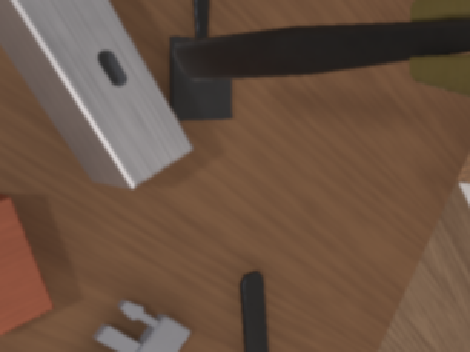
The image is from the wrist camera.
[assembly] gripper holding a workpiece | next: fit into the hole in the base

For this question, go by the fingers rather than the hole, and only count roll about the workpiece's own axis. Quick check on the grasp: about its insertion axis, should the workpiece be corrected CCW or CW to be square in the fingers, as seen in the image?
CW
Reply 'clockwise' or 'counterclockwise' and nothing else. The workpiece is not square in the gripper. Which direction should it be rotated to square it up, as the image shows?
clockwise
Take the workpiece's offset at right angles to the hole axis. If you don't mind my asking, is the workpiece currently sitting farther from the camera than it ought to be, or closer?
closer
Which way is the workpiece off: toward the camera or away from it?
Toward the camera, 4.2 mm.
